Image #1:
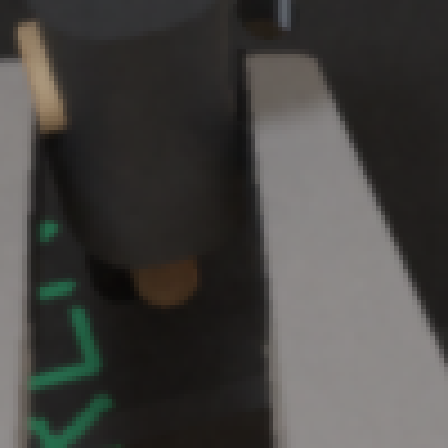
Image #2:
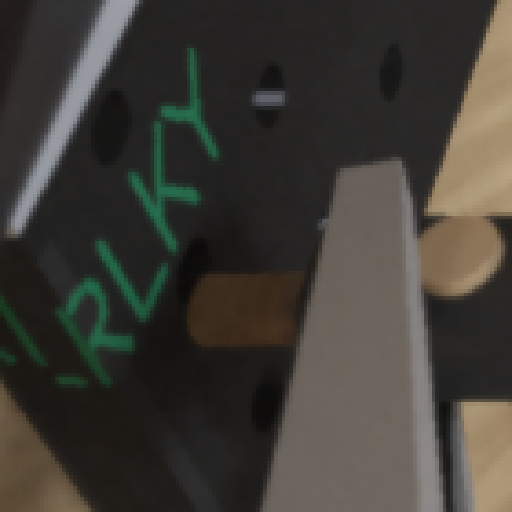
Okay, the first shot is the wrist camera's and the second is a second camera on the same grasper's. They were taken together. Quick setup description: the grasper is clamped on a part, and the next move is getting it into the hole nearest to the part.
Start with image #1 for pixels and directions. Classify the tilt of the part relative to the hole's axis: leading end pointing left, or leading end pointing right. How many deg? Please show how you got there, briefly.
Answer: Leading end at (163, 271)
30 mm back along its center line: (129, 24)
If it were straight, that would be at (148, 19)
The difference has a component of 19.8 px left
At about 14.75 px/mm, that's 19.8 / 14.75 = 1.3 mm
Its back end leans asin(1.3 / 30) = 2° that way, so its leading end points right
Final answer: 2° right
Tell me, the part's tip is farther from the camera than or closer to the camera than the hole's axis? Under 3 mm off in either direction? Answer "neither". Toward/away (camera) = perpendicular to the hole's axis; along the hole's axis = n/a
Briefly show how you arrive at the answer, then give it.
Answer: Image #1: leading end at (163, 271), hole at (119, 266)
Image #2: leading end at (203, 309), hole at (194, 272)
Let g be the gap along the axis, d the offset away from image #1's camera, and s the offset to the right in image #1
s ≈ 3.4 mm
In image #1 it looks -0.7 mm out along the axis: 0.57 g + 0.82 d - 0.01 s = -0.7
In image #2 it looks 0.9 mm out along the axis: 0.87 g + 0.39 d + 0.31 s = 0.9
Solving: g = 0.3 mm, d = -1.0 mm
Final answer: neither
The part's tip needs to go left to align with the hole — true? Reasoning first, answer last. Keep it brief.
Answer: Leading end at (163, 271), hole at (119, 266)
Gap along the axis ≈ 0.3 mm
Pushed straight in, it lands at (163, 273)
Its miss has a component of 44.1 px right
Scale that way ≈ 13.05 px/mm
Offset = 44.1 / 13.05 = 3.4 mm
Final answer: Yes
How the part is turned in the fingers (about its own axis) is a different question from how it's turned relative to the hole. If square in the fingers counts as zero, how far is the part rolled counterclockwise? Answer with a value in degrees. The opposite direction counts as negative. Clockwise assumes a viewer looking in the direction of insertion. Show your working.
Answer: Across its leading end, its midline runs from (134, 279) to (192, 263)
Square in the fingers, that would run from (133, 273) to (194, 269)
So it's rolled about 13° counterclockwise
Final answer: 13
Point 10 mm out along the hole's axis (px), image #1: (112, 188)
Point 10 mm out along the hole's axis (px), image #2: (296, 273)
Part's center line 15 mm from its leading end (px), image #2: (354, 308)
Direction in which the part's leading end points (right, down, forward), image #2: [-0.89, 0.07, 0.45]
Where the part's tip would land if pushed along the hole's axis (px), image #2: (201, 309)
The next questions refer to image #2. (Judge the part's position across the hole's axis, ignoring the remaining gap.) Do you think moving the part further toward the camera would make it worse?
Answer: No
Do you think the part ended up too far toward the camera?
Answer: No
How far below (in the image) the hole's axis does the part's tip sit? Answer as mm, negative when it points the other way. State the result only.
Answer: 3.2
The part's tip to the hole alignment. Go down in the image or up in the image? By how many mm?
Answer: 3.2 mm up
